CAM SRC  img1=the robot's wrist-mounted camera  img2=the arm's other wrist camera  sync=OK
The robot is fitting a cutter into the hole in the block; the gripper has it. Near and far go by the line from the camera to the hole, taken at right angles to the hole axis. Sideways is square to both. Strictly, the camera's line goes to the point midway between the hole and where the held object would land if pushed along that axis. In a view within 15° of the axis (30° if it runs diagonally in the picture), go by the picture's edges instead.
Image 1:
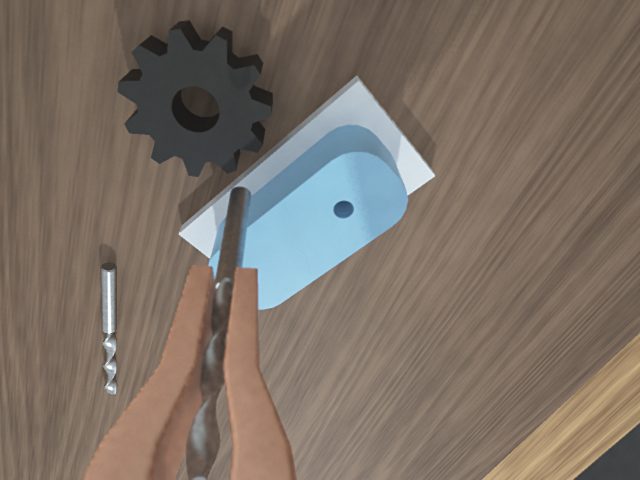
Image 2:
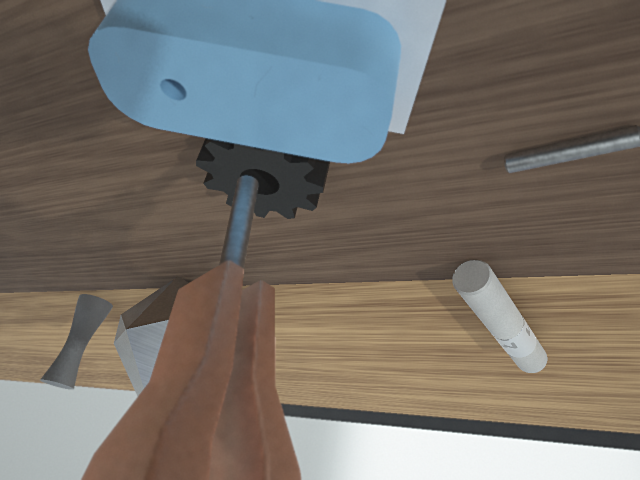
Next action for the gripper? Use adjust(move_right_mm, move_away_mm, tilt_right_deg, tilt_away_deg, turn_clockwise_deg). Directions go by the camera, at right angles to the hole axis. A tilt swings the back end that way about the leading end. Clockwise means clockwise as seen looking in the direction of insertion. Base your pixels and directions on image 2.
adjust(-25.8, -17.8, -4, 10, 0)
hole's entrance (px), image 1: (343, 209)
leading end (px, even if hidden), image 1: (240, 193)
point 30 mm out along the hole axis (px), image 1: (352, 270)
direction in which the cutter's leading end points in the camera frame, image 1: [-0.02, -0.71, 0.70]
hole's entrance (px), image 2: (173, 89)
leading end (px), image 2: (248, 181)
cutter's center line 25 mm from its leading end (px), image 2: (234, 253)
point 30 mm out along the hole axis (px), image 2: (123, 188)
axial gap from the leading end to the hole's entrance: 0.0036 m
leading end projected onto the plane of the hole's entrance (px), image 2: (251, 172)
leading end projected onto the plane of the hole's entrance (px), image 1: (242, 187)
